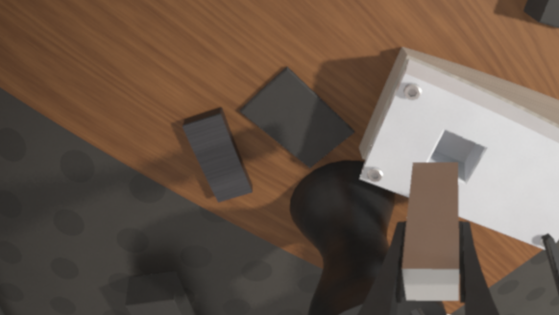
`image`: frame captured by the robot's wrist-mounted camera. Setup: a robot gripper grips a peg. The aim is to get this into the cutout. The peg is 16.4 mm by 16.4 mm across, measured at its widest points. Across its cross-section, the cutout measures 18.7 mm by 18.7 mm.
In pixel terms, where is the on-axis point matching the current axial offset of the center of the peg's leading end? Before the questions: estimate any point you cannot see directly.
(455, 187)

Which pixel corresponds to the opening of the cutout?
(455, 157)

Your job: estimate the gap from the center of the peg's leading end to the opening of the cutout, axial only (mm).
22.9 mm

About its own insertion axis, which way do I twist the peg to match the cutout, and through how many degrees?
Clockwise, through 25 degrees.

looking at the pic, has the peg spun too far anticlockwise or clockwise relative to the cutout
anticlockwise

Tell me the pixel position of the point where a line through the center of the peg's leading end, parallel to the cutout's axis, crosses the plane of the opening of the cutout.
(437, 150)

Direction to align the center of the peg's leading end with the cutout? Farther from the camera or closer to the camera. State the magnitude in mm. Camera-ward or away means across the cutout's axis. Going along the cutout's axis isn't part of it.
Farther, 3.3 mm

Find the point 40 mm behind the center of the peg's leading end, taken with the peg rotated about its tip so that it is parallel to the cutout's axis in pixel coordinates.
(432, 249)

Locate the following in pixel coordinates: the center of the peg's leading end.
(435, 179)

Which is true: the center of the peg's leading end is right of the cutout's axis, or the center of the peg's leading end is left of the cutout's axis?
Left

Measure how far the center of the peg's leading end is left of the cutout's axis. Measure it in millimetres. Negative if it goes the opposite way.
+7.6

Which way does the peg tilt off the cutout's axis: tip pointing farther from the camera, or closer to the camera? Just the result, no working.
Closer

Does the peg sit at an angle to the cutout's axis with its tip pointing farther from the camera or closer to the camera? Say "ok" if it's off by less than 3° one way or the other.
Closer
